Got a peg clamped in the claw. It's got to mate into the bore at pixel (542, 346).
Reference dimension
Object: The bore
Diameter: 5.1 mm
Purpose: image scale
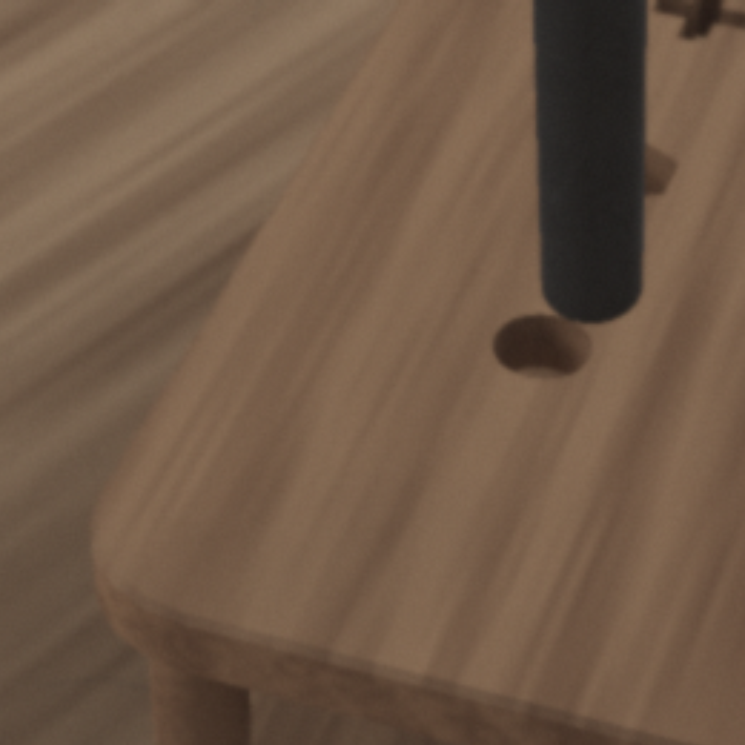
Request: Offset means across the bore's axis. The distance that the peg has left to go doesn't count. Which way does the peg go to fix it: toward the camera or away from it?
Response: Away from the camera, 5 mm.
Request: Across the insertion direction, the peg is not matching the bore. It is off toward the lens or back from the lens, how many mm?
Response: Toward the lens, 5 mm.
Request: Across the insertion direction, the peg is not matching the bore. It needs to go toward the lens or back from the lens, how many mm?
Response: Back from the lens, 5 mm.
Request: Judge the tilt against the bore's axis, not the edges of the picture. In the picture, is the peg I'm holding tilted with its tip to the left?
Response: No
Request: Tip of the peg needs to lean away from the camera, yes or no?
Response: No
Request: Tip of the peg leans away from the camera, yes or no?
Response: Yes
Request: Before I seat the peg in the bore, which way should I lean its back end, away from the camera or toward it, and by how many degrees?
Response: Away from the camera, by 12 degrees.
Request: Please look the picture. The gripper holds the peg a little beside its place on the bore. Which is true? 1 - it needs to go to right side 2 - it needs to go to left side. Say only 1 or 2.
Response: 2
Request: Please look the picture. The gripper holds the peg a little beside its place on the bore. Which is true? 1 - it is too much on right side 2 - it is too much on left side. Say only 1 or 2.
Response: 1
